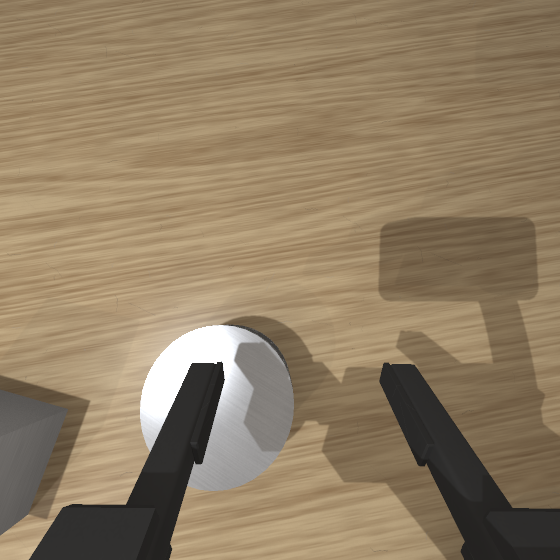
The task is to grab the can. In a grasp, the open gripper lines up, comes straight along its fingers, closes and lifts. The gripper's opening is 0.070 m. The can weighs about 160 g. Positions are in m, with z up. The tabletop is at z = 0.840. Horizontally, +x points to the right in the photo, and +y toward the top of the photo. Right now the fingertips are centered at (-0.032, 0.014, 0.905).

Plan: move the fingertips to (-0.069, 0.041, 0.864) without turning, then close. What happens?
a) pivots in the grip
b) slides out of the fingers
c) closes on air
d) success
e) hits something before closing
b

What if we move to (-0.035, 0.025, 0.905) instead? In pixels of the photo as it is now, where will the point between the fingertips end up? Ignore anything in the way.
(294, 346)

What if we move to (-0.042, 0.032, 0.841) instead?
(279, 327)

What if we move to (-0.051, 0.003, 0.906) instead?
(259, 397)

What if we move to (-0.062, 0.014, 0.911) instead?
(232, 373)

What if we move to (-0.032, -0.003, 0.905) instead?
(303, 413)

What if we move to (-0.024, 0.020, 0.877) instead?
(311, 351)

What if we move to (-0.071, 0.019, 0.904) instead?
(215, 359)
